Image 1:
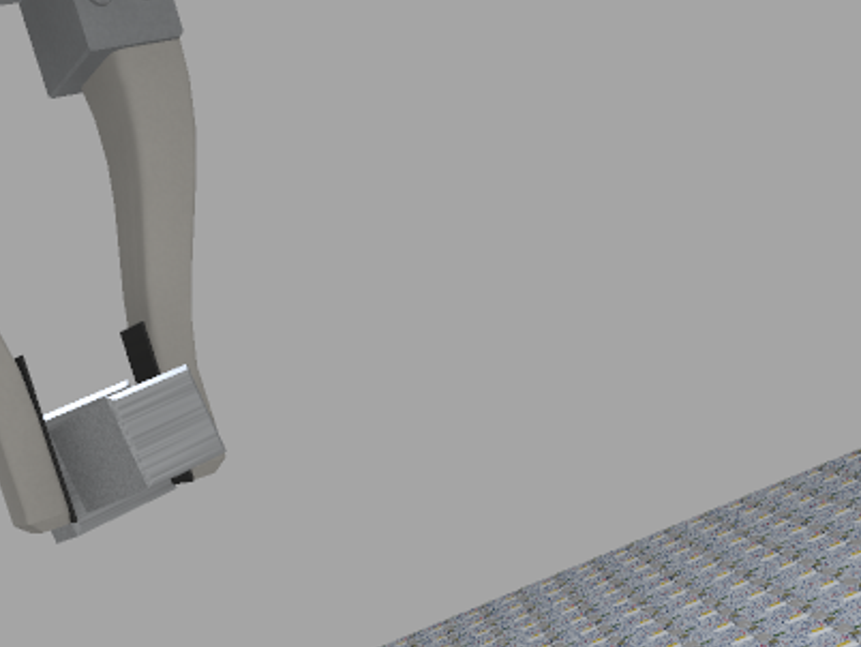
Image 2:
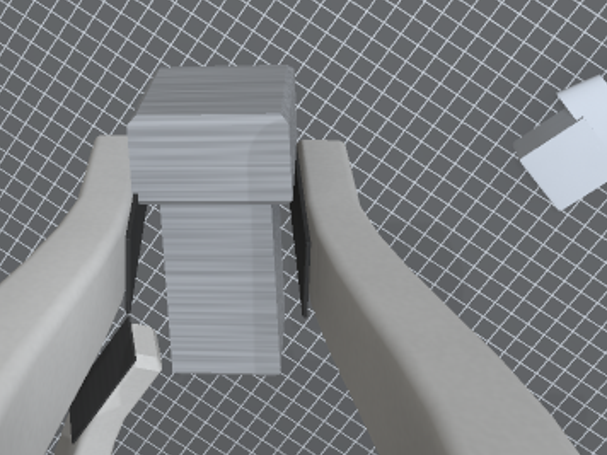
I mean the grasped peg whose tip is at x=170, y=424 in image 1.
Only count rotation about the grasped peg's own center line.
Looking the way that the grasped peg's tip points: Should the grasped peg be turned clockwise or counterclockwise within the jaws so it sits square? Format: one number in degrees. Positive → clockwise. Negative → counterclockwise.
-5.9

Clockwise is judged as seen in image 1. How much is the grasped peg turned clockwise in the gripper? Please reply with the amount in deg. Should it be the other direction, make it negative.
-5.9

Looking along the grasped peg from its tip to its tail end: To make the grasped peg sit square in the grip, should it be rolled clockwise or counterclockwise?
Clockwise

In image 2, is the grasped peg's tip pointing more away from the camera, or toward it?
Away

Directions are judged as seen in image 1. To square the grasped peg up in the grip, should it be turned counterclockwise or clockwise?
Clockwise
